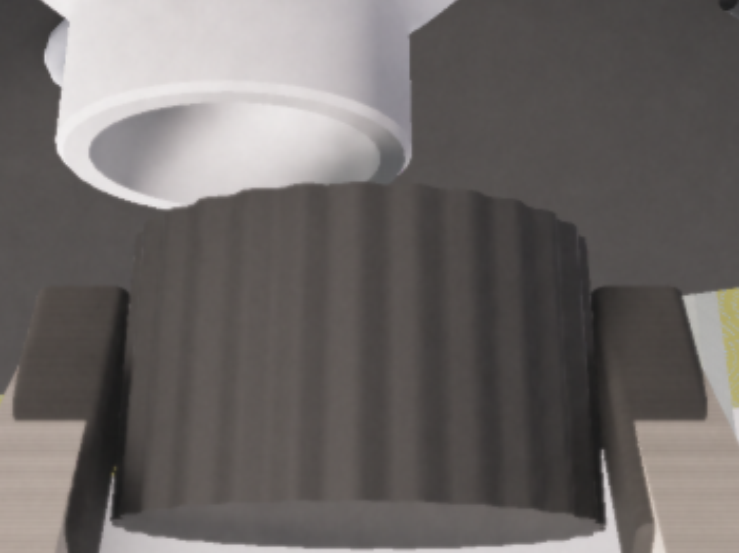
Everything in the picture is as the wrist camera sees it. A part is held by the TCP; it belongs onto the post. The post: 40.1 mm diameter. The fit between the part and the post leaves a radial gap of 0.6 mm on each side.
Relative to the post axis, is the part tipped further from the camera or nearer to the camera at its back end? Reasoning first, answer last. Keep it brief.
If it were straight, the part would be seen about 73° from end-on
It's seen about 75° from end-on
Its back end leans 75 - 73 = 2° further from the camera, so its leading end points nearer to the camera
Answer: further
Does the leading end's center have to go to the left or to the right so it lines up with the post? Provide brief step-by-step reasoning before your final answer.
Leading end at (360, 251), post at (235, 160)
Gap along the axis ≈ 12.2 mm
Pushed straight on, it lands at (360, 142)
Its miss has a component of 124.5 px to the right
Scale that way ≈ 8.96 px/mm
Offset = 124.5 / 8.96 = 13.9 mm
Answer: left
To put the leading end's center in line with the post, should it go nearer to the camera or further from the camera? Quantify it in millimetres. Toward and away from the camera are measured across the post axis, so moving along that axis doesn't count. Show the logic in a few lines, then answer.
Leading end at (360, 251), post at (235, 160)
Gap along the axis ≈ 12.2 mm
Pushed straight on, it lands at (360, 142)
Its miss has a component of 19.6 px nearer to the camera
Scale that way ≈ 3.31 px/mm
Offset = 19.6 / 3.31 = 5.9 mm
Answer: further, 5.9 mm
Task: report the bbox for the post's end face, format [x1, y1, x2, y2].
[63, 91, 404, 215]
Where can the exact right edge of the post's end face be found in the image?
(404, 162)
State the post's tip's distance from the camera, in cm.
16.3 cm
